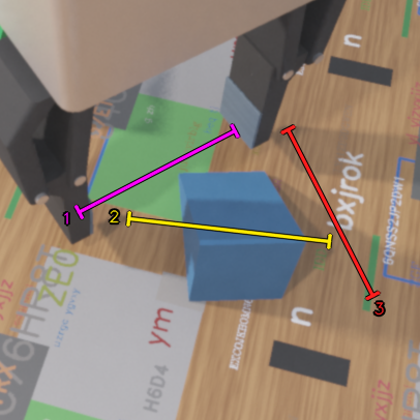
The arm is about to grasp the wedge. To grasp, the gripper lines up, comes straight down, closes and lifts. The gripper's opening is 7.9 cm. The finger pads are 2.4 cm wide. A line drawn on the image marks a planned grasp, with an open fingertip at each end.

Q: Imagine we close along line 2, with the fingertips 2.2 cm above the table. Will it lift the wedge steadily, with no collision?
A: Yes.
